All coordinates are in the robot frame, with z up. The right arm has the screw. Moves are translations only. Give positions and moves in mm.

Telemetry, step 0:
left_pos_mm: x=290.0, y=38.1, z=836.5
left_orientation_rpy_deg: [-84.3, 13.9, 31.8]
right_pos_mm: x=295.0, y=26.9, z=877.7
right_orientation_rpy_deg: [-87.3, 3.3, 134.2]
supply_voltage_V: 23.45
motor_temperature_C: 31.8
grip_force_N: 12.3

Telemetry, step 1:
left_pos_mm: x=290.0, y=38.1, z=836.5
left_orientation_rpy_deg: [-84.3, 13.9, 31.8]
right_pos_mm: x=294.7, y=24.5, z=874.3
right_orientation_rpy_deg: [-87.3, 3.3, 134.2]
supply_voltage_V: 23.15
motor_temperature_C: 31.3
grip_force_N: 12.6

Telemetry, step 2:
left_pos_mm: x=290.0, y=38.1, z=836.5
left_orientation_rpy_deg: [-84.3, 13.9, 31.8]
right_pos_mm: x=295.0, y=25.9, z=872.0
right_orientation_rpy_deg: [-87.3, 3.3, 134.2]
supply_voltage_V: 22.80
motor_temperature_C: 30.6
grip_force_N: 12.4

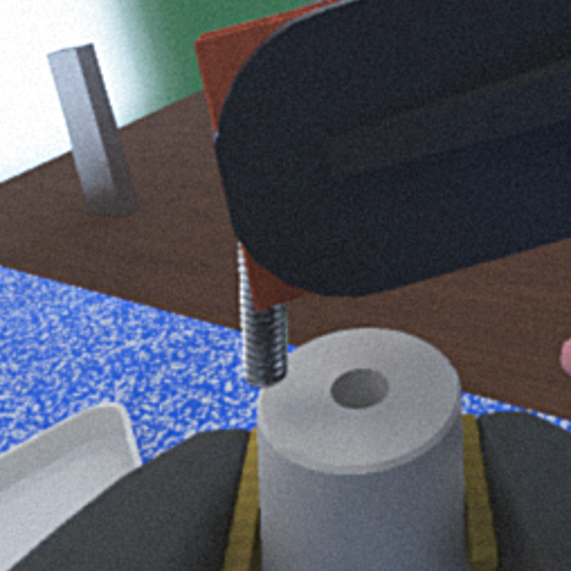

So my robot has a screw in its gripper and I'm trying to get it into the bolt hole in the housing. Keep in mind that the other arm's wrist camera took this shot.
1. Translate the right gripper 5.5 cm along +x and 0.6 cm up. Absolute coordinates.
x=350.0, y=25.9, z=878.0
